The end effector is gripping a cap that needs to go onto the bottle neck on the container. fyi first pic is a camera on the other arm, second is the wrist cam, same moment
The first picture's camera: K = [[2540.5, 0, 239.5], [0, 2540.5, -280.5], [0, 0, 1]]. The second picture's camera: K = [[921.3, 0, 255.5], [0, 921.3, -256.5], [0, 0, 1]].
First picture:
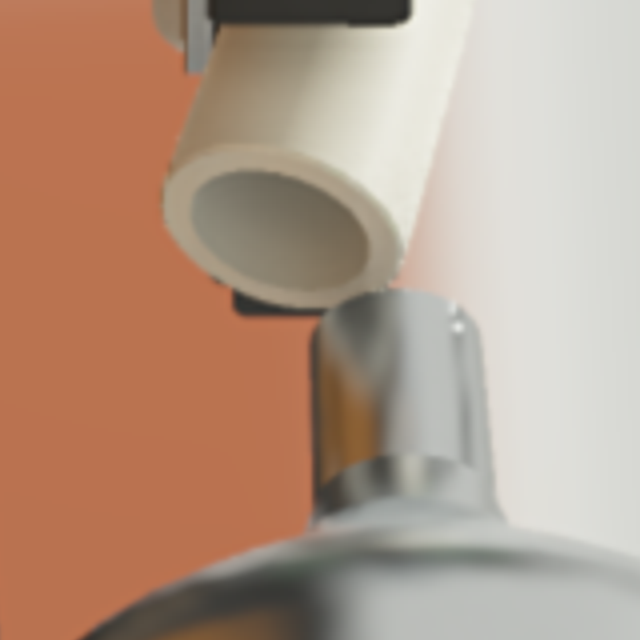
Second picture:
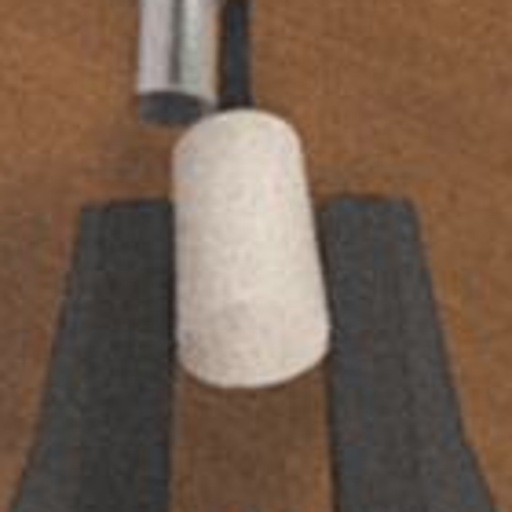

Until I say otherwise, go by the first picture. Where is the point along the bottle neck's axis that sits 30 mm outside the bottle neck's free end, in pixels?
[374, 6]

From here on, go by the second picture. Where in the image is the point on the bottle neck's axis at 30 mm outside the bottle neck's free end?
[157, 423]

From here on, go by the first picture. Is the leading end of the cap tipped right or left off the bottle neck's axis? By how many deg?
Left, 16°

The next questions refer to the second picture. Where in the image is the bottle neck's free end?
[172, 108]

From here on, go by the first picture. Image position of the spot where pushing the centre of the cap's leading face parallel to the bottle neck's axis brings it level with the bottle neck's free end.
[279, 262]

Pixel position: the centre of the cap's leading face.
[279, 231]

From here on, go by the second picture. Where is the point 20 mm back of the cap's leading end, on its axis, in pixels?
[253, 323]

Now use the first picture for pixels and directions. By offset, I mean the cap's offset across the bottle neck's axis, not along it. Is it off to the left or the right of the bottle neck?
left

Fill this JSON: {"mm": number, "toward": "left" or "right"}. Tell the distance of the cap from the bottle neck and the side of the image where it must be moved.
{"mm": 6.8, "toward": "right"}

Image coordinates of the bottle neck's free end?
[395, 344]

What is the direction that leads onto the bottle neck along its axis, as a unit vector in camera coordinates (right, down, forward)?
[0.00, 0.60, -0.80]

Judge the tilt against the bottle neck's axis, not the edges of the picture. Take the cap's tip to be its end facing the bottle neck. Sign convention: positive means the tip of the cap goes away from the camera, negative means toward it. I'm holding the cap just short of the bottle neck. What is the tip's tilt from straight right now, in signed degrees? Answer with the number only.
4

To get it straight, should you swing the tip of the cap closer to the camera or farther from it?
closer

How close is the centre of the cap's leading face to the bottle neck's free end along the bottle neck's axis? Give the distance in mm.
2.4 mm

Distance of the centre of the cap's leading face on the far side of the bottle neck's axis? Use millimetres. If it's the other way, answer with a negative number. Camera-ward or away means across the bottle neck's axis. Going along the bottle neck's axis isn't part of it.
-7.8

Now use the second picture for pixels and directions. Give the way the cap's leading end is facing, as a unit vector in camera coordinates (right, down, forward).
[-0.10, -0.48, 0.87]

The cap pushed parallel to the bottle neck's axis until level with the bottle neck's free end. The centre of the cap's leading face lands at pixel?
[236, 133]

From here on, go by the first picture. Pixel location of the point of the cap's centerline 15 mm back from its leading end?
[338, 48]

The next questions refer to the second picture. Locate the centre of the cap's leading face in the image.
[236, 152]
